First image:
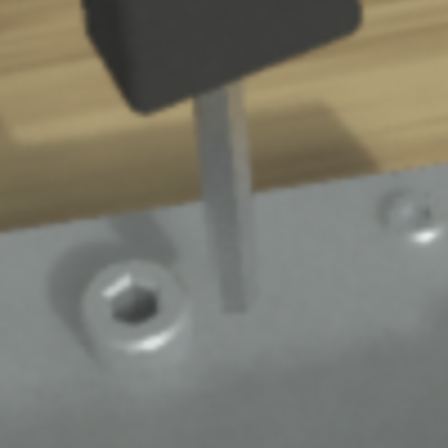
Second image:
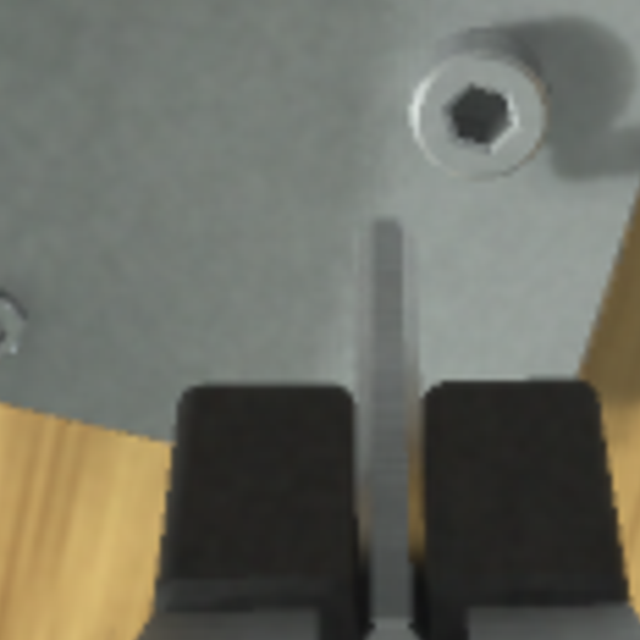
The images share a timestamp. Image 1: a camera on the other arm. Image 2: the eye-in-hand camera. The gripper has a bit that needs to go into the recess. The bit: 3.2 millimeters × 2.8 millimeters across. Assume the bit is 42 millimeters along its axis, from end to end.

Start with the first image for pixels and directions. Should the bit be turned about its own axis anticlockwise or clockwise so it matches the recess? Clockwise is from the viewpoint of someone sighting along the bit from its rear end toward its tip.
Clockwise
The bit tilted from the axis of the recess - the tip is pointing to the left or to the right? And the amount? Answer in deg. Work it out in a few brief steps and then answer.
Tip at (236, 297)
20 mm back along its center line: (219, 108)
If it were straight, that would be at (219, 108)
The difference has a component of 0.0 px to the right
At about 16.51 px/mm, that's 0.0 / 16.51 = 0.0 mm
Its rear end leans asin(0.0 / 20) = 0° that way
Final answer: 0°
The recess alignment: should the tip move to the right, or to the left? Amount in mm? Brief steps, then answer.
Tip at (236, 297), recess at (133, 301)
Gap along the axis ≈ 3.6 mm
Pushed straight in, it lands at (238, 327)
Its miss has a component of 101.6 px to the right
Scale that way ≈ 14.59 px/mm
Offset = 101.6 / 14.59 = 7.0 mm
Final answer: Left, 7.0 mm
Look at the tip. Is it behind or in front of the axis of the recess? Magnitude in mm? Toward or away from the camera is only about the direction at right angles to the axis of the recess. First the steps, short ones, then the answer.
The first image: tip at (236, 297), recess at (133, 301)
The second image: tip at (386, 238), recess at (481, 118)
Let g be the gap along the axis, d the offset away from the first image's camera, and s the offset to the right in the first image
s ≈ 7.0 mm
In the first image it looks -0.7 mm out along the axis: 0.58 g + 0.82 d - 0.03 s = -0.7
In the second image it looks -5.7 mm across the axis (right is positive): 0.91 d - 0.41 s = -5.7
Solving: g = 3.6 mm, d = -3.1 mm
Final answer: In front, 3.1 mm
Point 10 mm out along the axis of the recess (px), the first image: (120, 214)
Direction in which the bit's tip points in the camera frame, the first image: [0.00, 0.50, 0.87]
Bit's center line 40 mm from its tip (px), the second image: (391, 625)
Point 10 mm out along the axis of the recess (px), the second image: (487, 190)
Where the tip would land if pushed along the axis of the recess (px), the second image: (386, 212)
